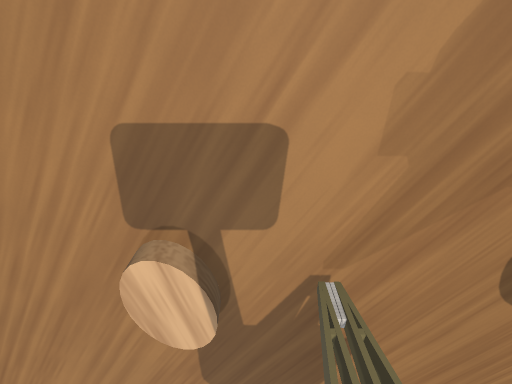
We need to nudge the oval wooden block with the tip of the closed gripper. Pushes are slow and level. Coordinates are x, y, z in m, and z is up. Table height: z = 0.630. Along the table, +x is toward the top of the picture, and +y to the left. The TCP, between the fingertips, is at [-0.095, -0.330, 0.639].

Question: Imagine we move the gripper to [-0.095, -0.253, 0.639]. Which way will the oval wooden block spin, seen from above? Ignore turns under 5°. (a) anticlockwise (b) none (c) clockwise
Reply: a

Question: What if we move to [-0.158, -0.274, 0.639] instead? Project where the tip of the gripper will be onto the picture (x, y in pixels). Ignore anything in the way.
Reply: [224, 358]

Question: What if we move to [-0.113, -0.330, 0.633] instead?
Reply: [321, 301]

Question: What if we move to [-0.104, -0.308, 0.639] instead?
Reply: [285, 298]
